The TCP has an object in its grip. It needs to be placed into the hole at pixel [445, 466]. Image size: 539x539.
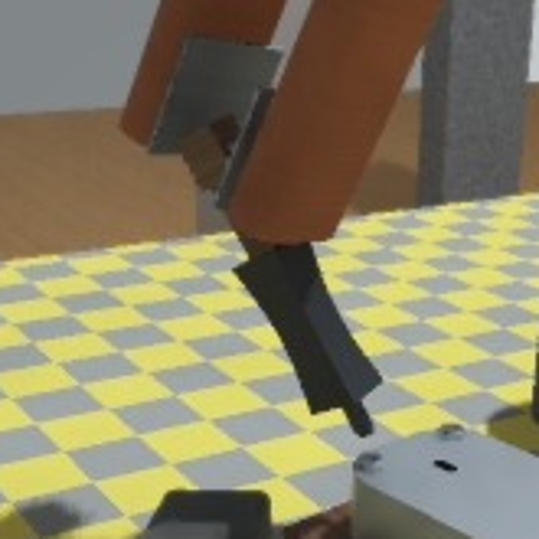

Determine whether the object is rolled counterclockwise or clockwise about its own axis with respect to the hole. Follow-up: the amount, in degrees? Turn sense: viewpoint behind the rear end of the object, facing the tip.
Can't tell exactly from this view: somewhere between 2° counterclockwise and 64° counterclockwise. I'd look again from closer, or from another side.

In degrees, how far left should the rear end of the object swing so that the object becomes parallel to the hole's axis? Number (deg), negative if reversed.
-29

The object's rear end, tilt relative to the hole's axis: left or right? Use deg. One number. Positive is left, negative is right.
29

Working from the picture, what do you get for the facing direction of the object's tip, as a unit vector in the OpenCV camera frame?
[0.44, 0.84, 0.32]

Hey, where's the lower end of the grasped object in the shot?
(367, 435)

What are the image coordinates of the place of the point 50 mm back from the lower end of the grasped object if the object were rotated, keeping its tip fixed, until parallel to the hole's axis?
(374, 166)

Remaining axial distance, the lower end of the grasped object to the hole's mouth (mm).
2.5 mm

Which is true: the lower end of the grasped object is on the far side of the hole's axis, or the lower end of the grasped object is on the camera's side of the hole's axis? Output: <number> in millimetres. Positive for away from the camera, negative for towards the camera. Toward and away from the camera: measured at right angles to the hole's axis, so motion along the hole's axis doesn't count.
6.8

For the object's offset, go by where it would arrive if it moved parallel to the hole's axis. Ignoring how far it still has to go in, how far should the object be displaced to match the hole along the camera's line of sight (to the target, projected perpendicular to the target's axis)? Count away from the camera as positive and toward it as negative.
-6.8 mm

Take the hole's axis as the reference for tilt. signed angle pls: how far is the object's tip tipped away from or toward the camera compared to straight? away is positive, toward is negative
-7°

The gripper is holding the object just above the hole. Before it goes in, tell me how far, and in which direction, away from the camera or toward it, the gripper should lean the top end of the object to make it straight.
7 degrees, toward the camera

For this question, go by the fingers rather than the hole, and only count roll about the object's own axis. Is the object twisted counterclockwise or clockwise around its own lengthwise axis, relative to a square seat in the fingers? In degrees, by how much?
Unclear from this view: probably between 8° clockwise and 54° counterclockwise. A closer look or another angle would help.

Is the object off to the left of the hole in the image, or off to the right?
It's off to the left.

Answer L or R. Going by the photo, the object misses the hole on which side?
L

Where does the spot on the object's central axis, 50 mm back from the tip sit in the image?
(237, 191)

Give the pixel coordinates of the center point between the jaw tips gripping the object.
(226, 181)

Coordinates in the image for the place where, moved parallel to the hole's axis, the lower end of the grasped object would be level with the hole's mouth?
(367, 447)
